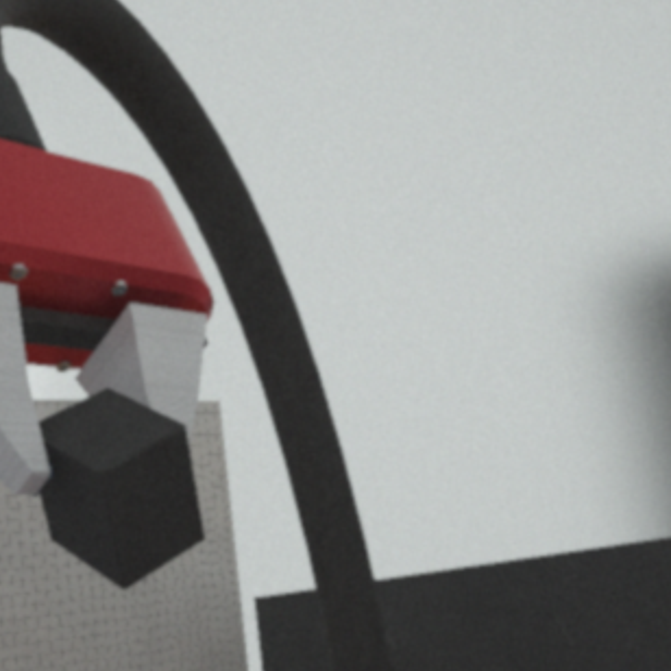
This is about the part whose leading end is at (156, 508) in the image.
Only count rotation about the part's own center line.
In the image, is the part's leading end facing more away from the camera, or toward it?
Toward
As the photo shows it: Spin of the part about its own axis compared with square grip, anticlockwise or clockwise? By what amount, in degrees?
Anticlockwise, 28°
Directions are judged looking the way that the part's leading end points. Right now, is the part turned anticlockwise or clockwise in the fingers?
Clockwise
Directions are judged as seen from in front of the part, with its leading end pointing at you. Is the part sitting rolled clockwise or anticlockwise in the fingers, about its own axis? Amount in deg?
Anticlockwise, 28°
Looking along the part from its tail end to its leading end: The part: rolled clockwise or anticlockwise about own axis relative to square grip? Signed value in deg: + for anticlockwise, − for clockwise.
-28
